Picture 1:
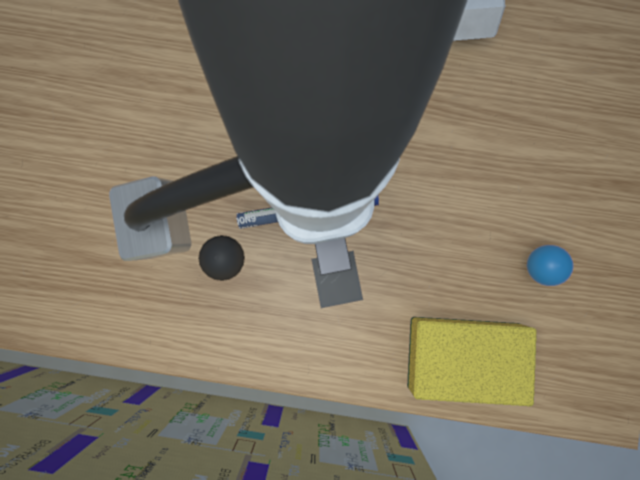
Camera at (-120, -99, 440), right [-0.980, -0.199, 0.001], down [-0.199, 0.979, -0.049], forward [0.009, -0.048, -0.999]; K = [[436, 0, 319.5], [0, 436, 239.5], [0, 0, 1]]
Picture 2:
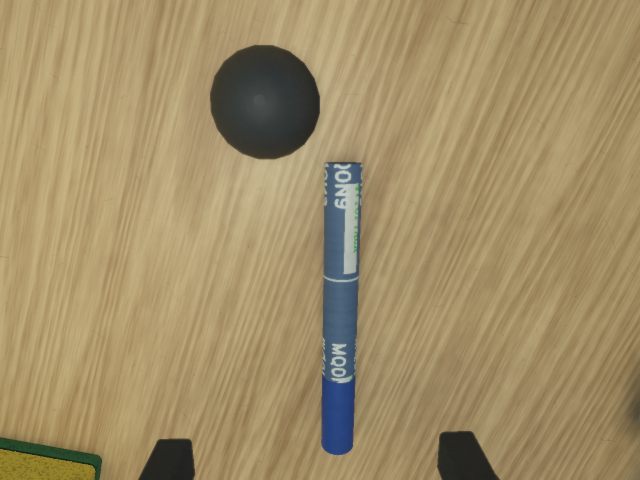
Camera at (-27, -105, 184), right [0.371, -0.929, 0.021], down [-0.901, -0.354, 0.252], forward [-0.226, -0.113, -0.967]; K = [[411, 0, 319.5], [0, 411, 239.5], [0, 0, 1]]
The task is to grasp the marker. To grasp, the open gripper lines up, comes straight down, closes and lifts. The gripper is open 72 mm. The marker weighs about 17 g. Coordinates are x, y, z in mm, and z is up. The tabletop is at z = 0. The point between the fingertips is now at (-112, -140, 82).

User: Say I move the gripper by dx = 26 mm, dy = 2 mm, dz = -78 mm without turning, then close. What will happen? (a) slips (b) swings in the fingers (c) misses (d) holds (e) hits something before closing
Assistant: d

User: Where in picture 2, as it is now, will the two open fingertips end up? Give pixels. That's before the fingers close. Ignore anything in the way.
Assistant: (252, 281) and (407, 278)

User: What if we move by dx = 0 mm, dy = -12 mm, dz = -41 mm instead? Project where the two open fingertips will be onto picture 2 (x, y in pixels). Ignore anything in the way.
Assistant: (251, 385) and (433, 381)

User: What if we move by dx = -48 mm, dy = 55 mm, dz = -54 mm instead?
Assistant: (73, 411) and (240, 407)

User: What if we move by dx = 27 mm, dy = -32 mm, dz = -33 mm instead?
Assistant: (325, 357) and (521, 353)

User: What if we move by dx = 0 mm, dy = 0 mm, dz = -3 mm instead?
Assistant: (197, 448) and (434, 442)
